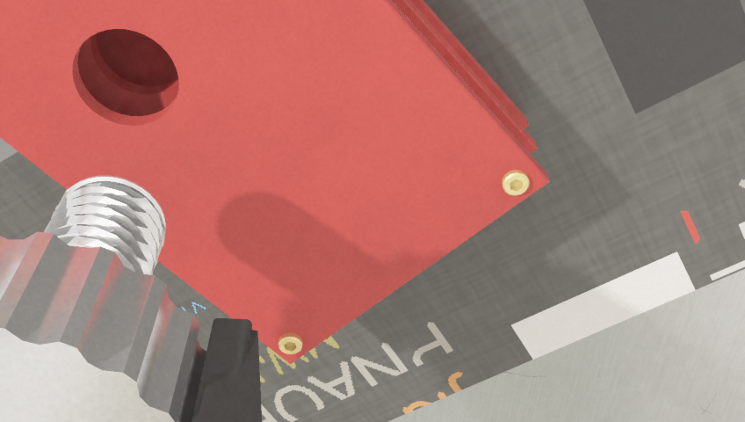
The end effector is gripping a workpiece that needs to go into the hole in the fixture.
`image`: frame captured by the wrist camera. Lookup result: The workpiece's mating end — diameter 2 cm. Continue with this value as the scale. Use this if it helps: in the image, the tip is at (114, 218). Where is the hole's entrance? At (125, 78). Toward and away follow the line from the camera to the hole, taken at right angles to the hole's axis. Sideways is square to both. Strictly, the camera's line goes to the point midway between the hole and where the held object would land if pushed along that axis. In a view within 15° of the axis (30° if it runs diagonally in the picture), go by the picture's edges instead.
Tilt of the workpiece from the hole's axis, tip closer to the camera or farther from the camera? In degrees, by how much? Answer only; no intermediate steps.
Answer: 1° closer

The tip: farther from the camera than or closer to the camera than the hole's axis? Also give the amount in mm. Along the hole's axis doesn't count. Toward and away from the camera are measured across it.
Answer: 14.1 mm farther
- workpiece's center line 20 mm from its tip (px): (85, 284)
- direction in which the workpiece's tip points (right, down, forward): [-0.01, -0.56, 0.83]
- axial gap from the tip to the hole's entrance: 25.3 mm
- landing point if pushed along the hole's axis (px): (141, 151)
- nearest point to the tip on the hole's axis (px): (95, 138)
